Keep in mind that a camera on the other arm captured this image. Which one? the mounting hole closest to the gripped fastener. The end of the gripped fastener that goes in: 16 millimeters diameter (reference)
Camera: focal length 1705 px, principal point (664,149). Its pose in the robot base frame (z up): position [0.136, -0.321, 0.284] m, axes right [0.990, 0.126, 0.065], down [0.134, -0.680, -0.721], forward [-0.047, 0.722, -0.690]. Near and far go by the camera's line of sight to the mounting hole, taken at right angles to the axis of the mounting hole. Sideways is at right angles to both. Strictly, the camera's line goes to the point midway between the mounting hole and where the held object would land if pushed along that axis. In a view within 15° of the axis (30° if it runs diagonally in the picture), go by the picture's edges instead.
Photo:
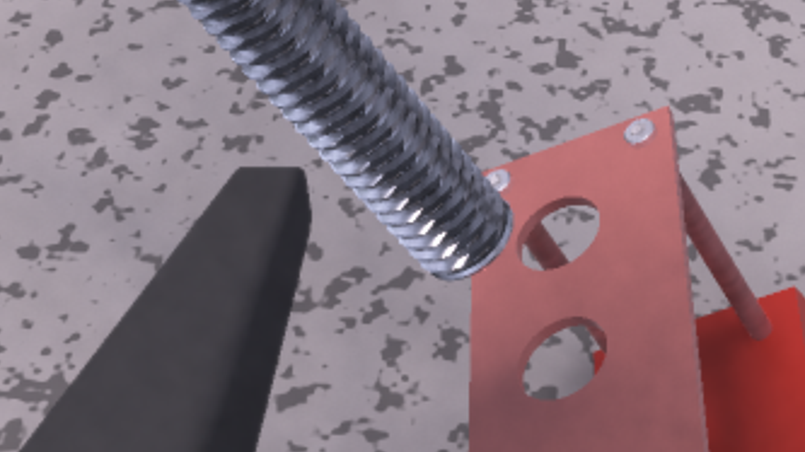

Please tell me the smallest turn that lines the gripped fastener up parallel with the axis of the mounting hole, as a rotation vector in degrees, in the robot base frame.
[0, 4, 0]
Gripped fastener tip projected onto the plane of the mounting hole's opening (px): (564,364)
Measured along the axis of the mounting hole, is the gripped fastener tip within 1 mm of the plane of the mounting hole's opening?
No
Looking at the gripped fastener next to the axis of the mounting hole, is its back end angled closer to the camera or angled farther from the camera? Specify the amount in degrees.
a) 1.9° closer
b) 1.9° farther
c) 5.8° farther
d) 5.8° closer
b
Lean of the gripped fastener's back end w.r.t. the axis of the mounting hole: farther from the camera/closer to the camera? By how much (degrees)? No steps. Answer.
Farther, 1.9°
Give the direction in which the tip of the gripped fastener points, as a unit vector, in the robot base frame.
[0.50, 0.09, -0.86]
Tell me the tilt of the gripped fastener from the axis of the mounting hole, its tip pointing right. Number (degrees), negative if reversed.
3.1
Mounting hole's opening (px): (561,357)
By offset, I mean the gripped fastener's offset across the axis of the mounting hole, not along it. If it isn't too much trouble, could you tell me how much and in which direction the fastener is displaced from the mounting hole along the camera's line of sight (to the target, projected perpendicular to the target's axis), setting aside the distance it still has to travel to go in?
1.6 mm toward the camera
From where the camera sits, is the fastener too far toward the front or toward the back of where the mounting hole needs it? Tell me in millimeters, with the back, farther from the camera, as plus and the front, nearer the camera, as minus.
-1.6 mm
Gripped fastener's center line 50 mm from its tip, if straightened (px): (293,7)
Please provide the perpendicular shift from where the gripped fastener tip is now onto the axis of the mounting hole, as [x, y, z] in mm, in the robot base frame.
[-0.8, 1.4, -0.2]
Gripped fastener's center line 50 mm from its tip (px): (272,15)
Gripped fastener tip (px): (470,240)
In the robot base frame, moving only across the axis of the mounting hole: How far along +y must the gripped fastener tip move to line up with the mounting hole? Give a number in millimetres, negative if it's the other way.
1.4
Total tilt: 3.7°
